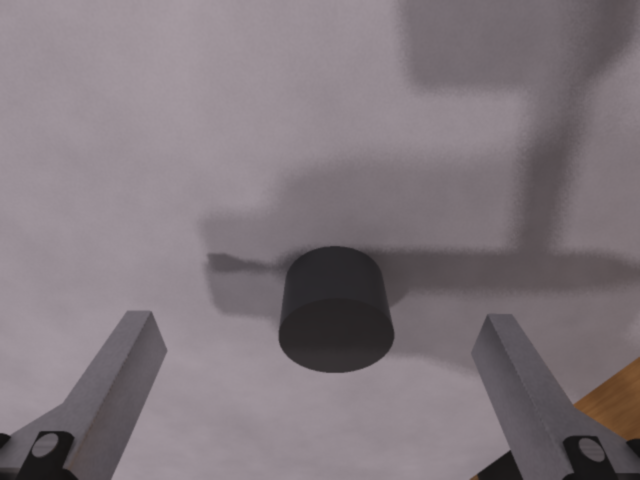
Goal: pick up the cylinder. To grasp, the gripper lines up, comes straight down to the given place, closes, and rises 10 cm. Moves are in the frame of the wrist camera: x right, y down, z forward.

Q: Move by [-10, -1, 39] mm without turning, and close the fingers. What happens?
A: It's held firmly, and lifts cleanly.
